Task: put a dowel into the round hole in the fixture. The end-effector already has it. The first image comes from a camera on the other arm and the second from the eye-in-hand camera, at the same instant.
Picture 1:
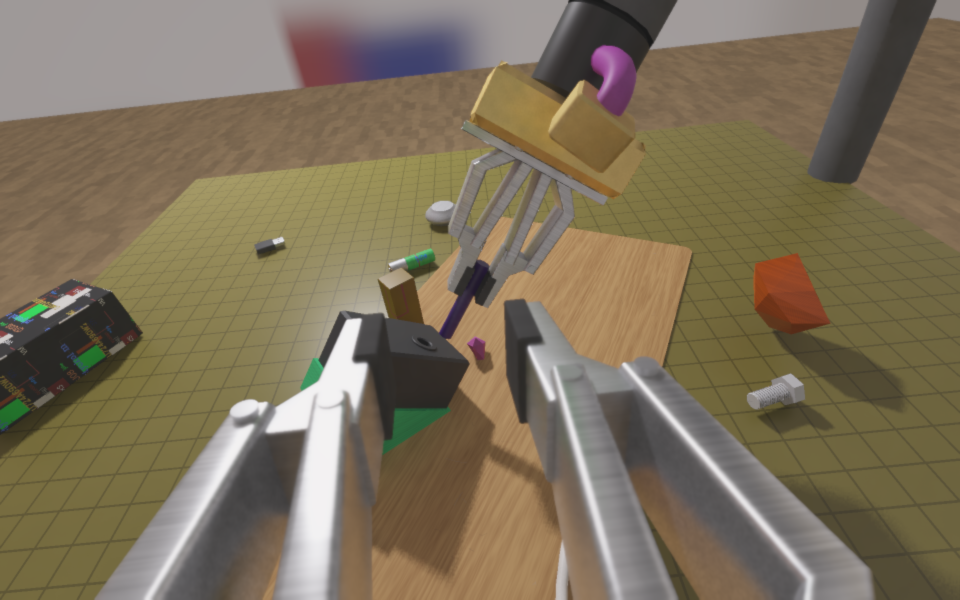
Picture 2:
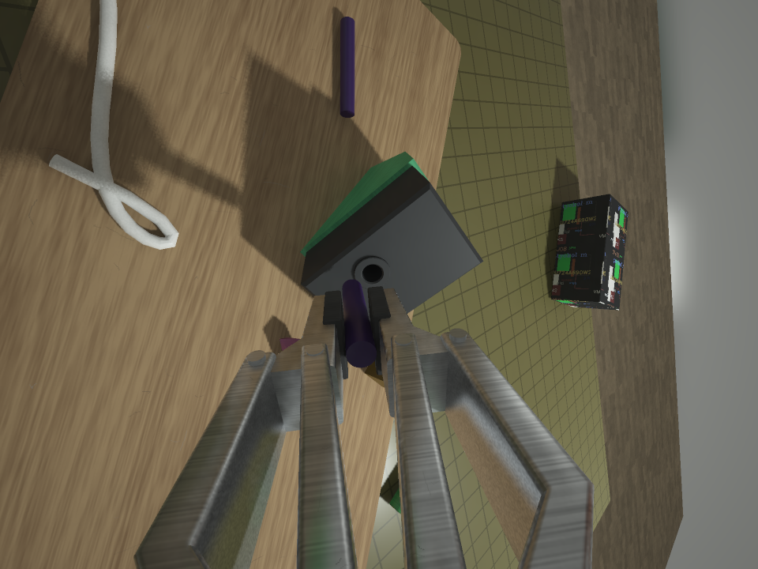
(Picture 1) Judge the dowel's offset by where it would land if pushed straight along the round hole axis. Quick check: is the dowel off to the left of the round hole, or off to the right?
It's off to the right.
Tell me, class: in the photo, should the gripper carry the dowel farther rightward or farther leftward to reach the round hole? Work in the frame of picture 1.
It should carry it farther leftward.
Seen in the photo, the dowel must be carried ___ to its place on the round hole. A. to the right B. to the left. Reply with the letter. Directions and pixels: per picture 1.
B
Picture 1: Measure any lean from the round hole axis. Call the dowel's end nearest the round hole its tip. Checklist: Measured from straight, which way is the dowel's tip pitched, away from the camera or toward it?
The tip is pitched 11° away from the camera.
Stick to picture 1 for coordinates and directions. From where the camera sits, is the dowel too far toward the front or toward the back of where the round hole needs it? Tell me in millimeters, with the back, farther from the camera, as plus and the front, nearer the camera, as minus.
+3 mm
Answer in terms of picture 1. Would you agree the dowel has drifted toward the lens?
No
